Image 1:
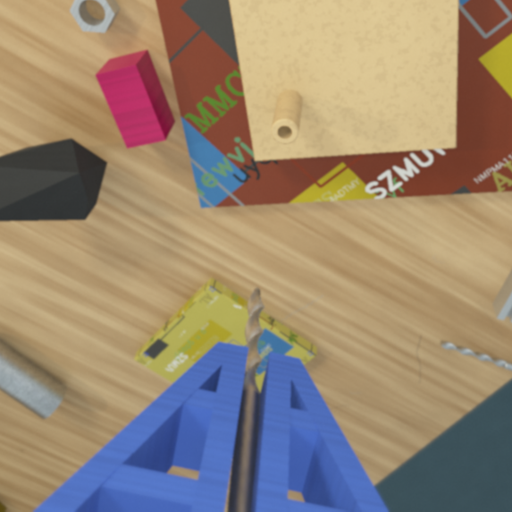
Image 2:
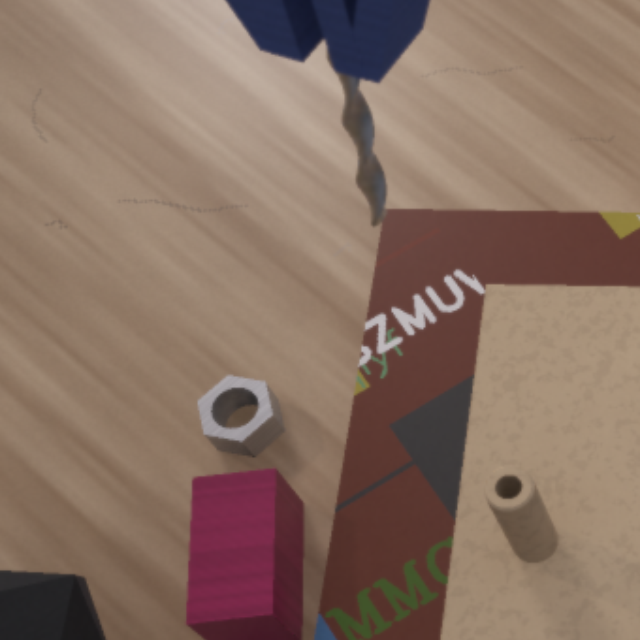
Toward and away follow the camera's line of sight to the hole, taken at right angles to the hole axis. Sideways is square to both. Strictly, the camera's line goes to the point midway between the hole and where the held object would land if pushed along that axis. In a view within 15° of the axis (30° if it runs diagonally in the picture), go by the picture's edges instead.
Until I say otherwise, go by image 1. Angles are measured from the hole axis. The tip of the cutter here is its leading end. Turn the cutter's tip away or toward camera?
toward
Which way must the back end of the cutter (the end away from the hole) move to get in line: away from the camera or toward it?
Away from the camera
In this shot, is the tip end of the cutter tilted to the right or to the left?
It's tilted to the left.
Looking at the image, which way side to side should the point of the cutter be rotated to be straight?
Right
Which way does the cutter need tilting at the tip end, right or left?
Right
